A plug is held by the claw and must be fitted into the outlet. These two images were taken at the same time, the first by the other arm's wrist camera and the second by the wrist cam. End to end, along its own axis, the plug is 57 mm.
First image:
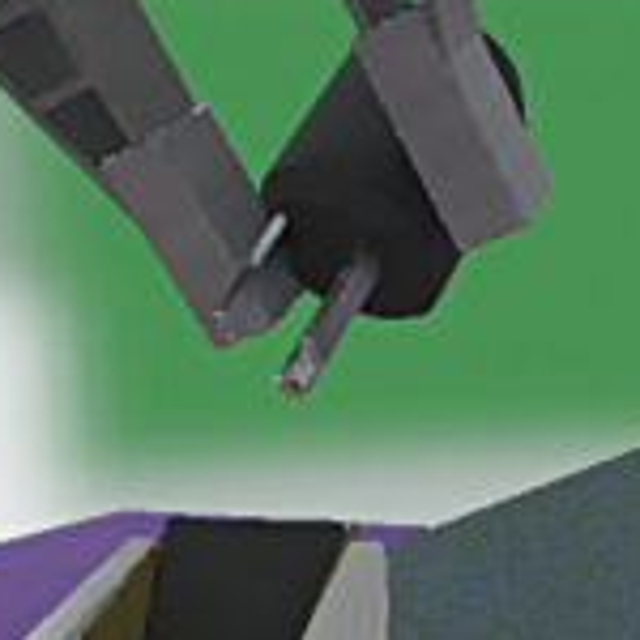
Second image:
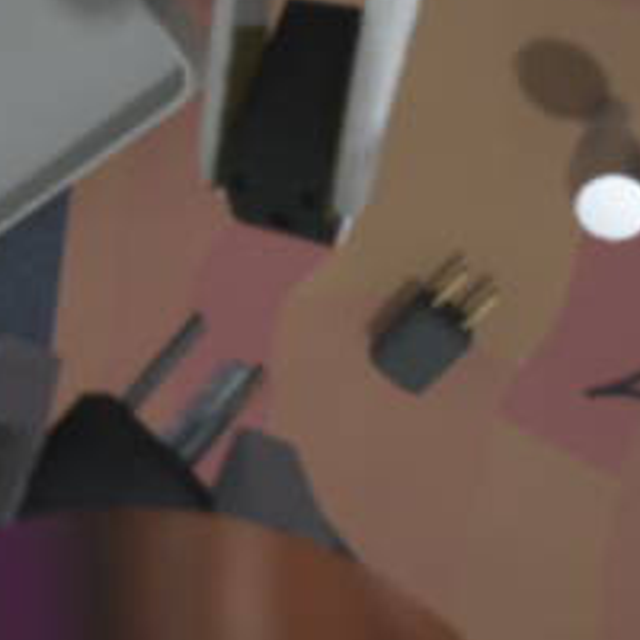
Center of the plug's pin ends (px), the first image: (277, 365)
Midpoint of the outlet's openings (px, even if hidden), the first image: (271, 559)
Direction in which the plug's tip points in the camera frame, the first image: [-0.37, 0.80, -0.48]
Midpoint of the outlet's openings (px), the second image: (276, 206)
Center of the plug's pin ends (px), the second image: (236, 354)
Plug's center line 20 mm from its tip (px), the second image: (153, 450)
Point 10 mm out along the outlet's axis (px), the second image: (257, 254)
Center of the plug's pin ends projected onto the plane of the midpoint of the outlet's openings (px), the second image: (291, 209)
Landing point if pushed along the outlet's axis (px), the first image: (248, 558)

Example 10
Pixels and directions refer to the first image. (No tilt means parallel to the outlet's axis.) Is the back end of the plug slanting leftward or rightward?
It slants rightward.

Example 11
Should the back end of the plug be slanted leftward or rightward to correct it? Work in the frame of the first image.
It should be slanted leftward.

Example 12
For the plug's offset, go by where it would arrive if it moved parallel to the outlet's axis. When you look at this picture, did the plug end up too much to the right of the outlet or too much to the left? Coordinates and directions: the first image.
left

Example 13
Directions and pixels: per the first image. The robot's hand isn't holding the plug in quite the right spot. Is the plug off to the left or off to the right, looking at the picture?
It's off to the left.
